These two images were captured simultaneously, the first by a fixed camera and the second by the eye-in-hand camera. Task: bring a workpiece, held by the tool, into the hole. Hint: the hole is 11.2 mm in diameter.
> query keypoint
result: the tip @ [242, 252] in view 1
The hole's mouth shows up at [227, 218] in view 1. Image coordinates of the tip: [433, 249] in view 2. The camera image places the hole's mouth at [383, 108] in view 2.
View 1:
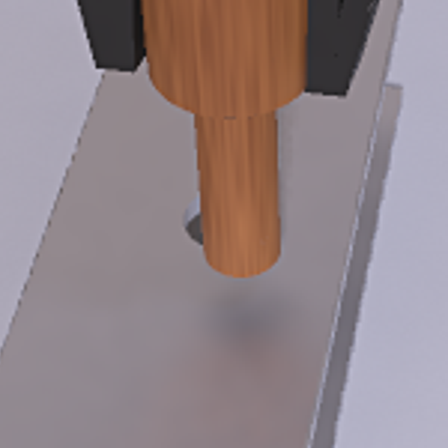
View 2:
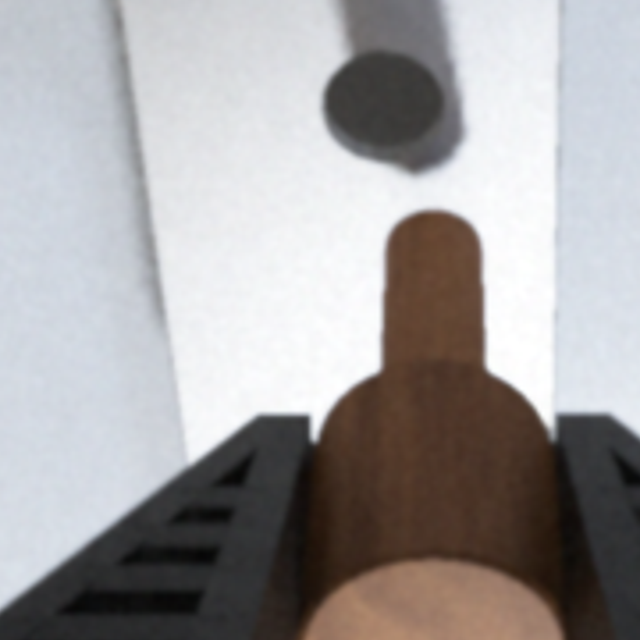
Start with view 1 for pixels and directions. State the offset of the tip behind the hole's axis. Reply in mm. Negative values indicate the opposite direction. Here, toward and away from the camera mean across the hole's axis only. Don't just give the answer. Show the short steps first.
View 1: tip at [242, 252], hole at [227, 218]
View 2: tip at [433, 249], hole at [383, 108]
Let g be the gap along the axis, d the offset away from view 1's camera, and s the offset to the right in view 1
s ≈ 1.6 mm
In view 1 it looks -4.1 mm out along the axis: 0.71 g + 0.71 d = -4.1
In view 2 it looks 12.3 mm out along the axis: 0.46 g - 0.84 d - 0.28 s = 12.3
Solving: g = 6.1 mm, d = -11.8 mm
=> -11.8
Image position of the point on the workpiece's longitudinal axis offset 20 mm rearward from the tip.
[236, 128]
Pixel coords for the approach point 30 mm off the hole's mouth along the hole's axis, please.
[216, 34]
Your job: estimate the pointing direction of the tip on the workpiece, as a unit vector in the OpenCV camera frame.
[0.03, 0.71, 0.70]
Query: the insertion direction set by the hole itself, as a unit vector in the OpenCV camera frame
[0.03, 0.71, 0.70]
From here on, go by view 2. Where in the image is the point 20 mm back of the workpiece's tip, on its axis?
[433, 380]
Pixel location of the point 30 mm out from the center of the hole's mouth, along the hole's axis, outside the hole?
[374, 294]
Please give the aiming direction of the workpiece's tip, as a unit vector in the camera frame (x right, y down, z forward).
[0.00, -0.63, 0.78]
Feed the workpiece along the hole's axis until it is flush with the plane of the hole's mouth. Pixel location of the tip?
[433, 214]
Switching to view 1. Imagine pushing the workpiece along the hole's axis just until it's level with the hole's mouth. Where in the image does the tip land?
[244, 286]
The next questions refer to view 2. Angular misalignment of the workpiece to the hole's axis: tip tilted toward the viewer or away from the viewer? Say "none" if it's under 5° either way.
none
